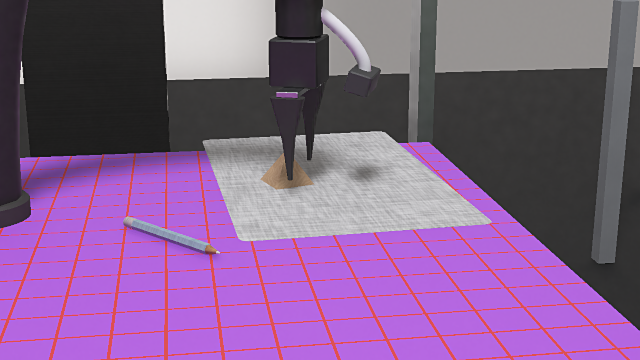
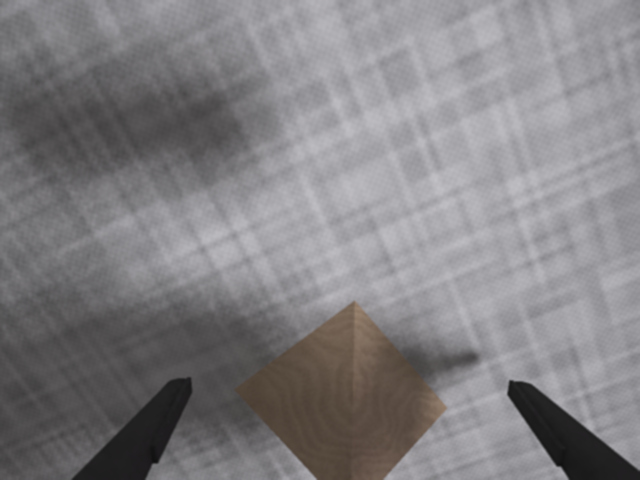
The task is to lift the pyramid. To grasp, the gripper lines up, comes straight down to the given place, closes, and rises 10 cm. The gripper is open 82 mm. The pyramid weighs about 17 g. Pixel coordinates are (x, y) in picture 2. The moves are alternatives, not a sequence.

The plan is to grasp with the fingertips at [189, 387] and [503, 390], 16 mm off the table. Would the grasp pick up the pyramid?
No.

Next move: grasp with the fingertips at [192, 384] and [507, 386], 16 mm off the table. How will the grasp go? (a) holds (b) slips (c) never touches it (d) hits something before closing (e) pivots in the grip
b
